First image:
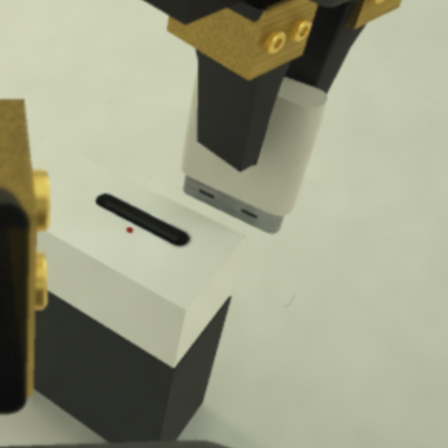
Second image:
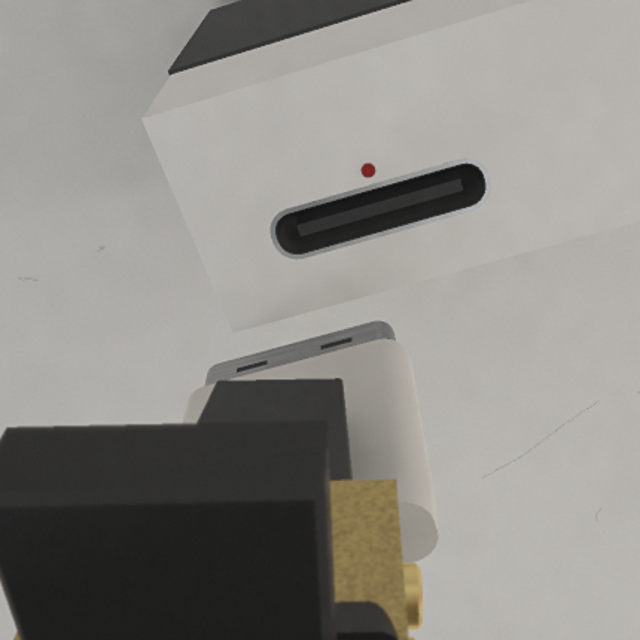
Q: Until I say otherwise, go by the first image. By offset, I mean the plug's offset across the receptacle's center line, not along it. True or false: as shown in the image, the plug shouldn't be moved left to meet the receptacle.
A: False

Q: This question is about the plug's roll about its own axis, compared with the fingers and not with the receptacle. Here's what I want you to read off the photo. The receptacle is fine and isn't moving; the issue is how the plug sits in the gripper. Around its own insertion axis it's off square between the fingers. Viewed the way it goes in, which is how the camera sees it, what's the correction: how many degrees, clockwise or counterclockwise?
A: 15 degrees clockwise

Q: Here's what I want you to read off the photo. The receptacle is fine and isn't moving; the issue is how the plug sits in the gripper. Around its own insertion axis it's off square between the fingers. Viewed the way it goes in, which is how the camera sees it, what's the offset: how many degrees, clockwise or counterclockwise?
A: 15 degrees counterclockwise

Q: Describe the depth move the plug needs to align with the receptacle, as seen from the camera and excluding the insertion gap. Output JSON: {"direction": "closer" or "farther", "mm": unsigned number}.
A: {"direction": "closer", "mm": 10.8}
